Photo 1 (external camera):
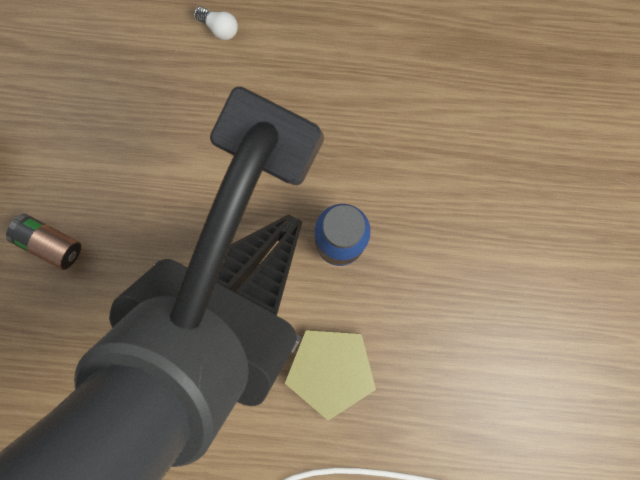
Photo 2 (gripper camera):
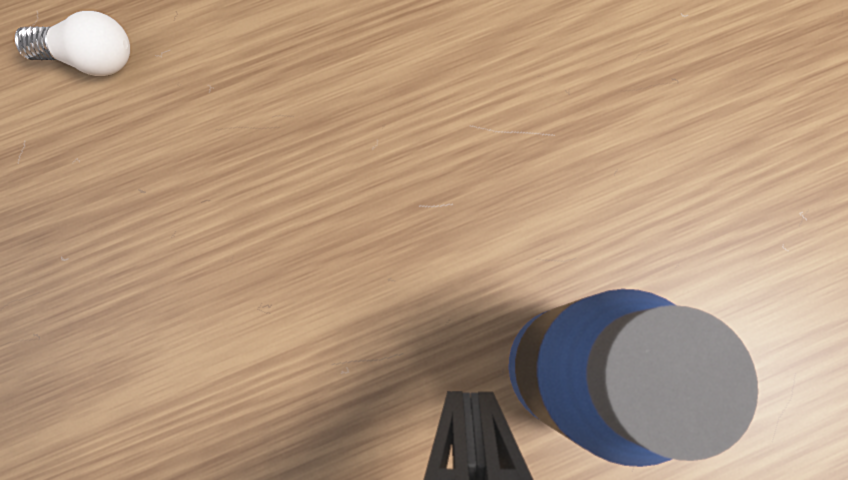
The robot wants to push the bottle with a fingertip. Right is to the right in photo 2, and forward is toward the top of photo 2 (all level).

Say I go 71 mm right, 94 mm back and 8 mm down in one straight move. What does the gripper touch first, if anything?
Nothing
